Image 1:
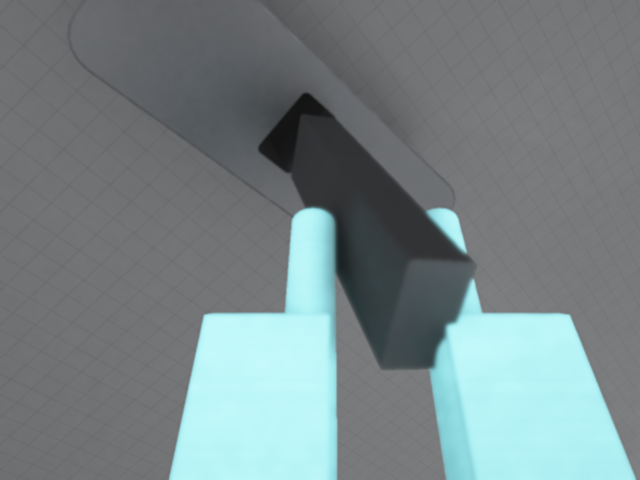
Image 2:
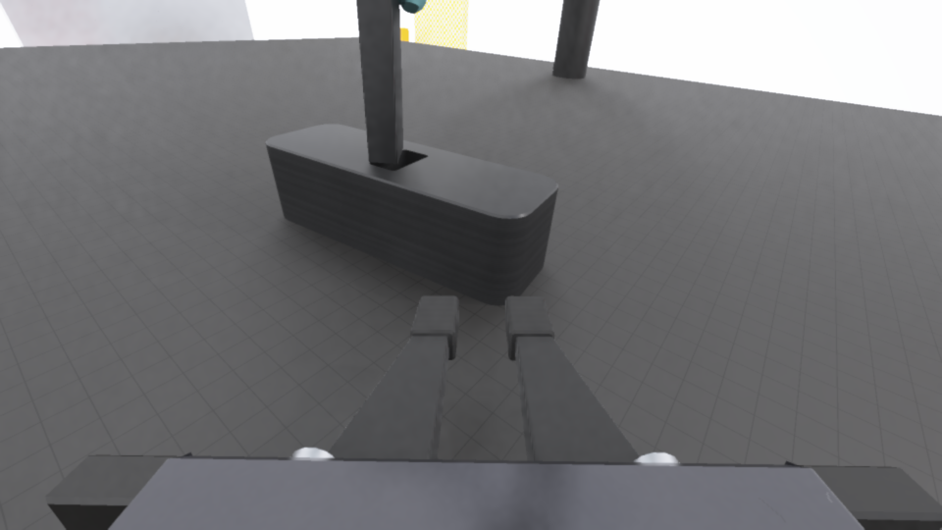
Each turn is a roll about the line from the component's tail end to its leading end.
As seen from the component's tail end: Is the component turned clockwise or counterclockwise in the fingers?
clockwise
